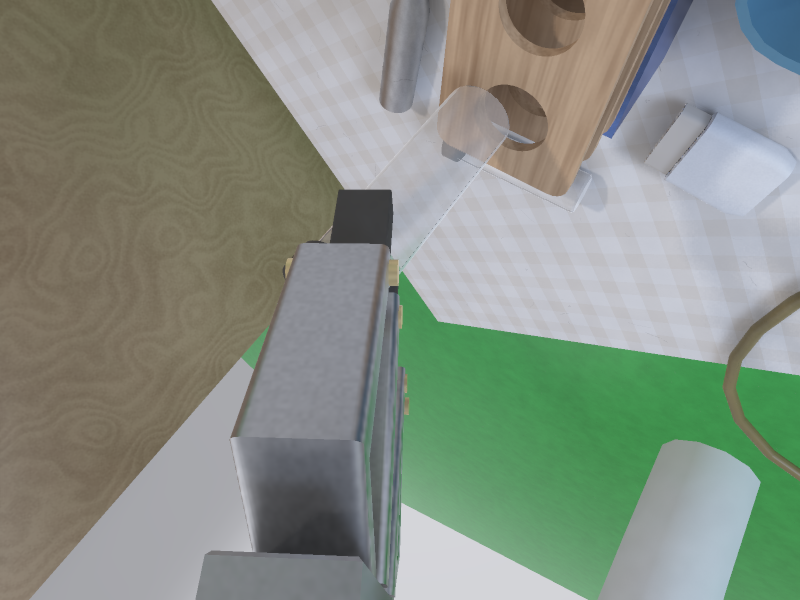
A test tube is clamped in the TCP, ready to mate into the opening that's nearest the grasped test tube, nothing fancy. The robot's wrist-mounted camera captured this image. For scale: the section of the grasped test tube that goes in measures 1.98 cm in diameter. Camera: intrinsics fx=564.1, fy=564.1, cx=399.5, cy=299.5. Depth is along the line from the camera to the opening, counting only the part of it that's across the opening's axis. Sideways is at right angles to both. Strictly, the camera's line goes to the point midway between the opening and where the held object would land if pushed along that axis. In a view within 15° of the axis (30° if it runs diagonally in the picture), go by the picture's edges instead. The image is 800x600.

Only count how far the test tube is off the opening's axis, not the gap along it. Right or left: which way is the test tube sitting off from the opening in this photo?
left
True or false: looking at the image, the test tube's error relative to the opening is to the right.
False
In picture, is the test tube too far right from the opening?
No
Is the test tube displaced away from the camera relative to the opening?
No
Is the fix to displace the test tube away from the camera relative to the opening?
Yes
